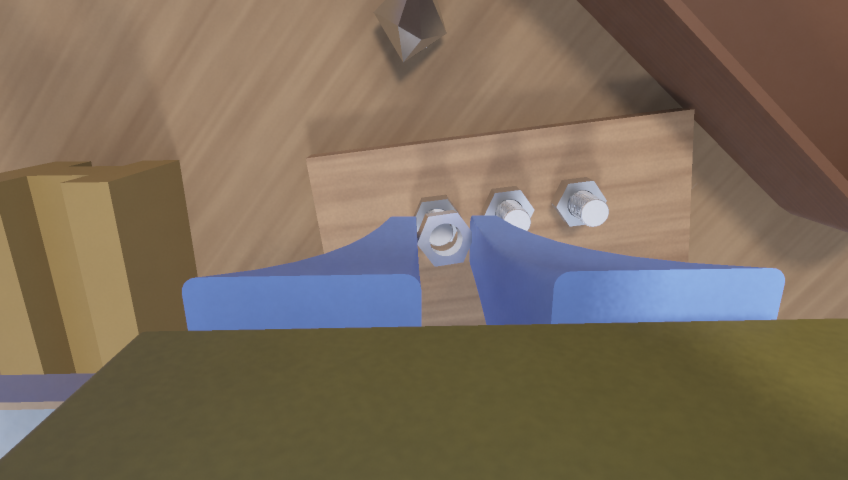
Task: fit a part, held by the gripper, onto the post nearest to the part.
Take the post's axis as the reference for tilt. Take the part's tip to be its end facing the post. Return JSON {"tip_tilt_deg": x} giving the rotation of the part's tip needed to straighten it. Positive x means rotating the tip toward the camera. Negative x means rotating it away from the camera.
{"tip_tilt_deg": 6}

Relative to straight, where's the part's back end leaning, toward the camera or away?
It's leaning toward the camera.

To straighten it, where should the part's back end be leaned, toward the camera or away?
It should be leaned away from the camera.

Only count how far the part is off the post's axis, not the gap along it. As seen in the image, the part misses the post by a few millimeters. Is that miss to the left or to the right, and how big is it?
To the right, 0.6 mm

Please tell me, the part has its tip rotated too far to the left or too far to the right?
Too far to the left.

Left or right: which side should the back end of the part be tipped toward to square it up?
Left
